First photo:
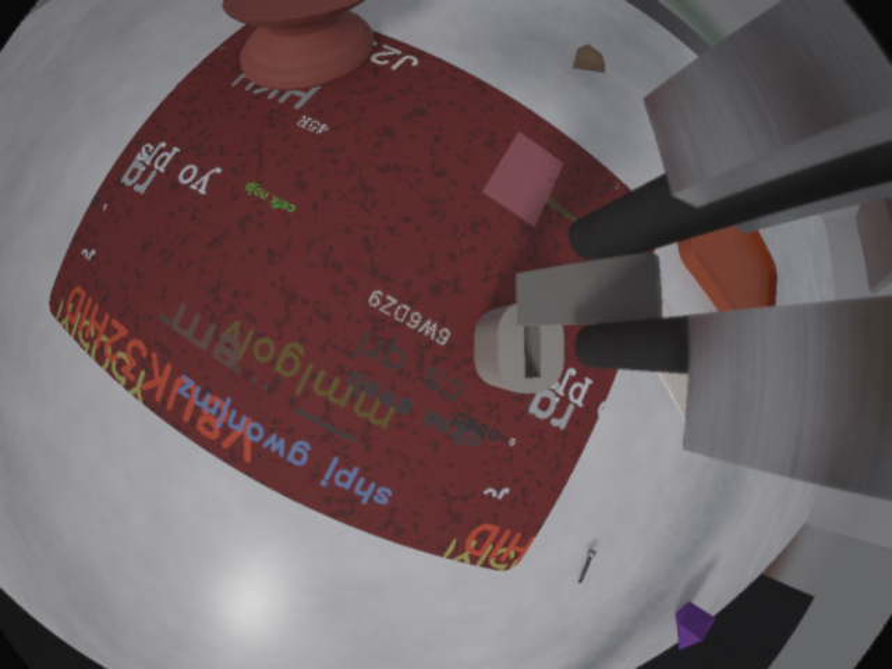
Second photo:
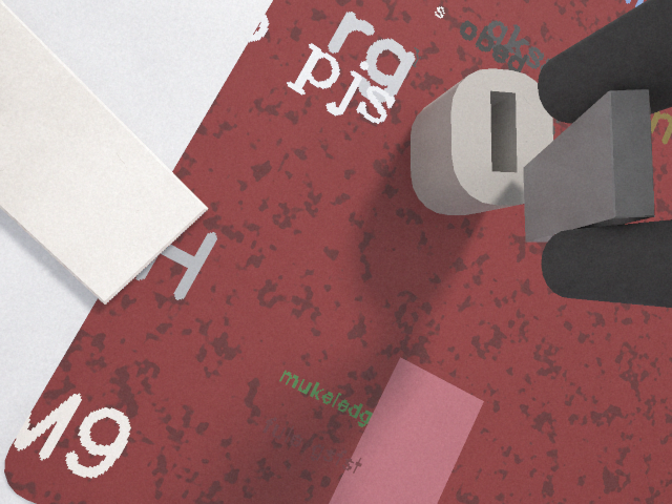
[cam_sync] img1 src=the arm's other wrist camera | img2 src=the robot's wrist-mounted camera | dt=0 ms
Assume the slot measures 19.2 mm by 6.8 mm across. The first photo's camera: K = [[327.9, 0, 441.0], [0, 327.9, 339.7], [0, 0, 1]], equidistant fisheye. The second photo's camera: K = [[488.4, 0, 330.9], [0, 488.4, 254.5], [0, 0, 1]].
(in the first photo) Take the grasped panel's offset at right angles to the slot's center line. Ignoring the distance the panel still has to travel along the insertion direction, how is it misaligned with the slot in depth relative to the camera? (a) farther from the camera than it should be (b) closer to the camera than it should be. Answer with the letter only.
b
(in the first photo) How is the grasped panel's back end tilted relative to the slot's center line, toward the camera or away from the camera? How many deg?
away, 22 degrees
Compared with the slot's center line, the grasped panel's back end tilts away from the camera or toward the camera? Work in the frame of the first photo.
away
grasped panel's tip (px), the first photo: x=521, y=300
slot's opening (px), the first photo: x=532, y=351
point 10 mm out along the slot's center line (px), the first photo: x=547, y=351
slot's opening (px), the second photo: x=503, y=131
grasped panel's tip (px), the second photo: x=535, y=204
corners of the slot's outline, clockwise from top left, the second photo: x=490, y=90, x=515, y=92, x=517, y=172, x=491, y=171
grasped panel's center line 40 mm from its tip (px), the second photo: x=606, y=166
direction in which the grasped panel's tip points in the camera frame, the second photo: [0.14, 0.04, 0.99]
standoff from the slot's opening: 3 mm
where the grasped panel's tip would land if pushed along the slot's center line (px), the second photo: x=527, y=206
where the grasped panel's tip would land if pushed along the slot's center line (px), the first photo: x=516, y=301
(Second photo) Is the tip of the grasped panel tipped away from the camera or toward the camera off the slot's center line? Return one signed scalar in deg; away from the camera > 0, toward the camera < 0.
+21
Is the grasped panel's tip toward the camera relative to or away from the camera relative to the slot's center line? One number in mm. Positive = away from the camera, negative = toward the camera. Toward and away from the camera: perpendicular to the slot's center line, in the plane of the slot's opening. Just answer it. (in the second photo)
0
